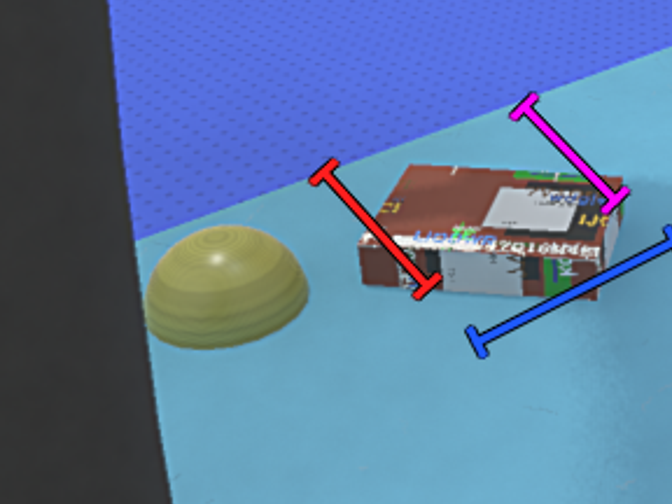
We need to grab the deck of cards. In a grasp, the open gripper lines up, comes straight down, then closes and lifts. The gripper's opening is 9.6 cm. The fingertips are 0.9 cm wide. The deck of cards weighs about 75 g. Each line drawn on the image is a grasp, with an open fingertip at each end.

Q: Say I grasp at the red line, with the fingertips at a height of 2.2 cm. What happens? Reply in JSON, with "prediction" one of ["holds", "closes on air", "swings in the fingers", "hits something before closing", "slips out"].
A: {"prediction": "closes on air"}
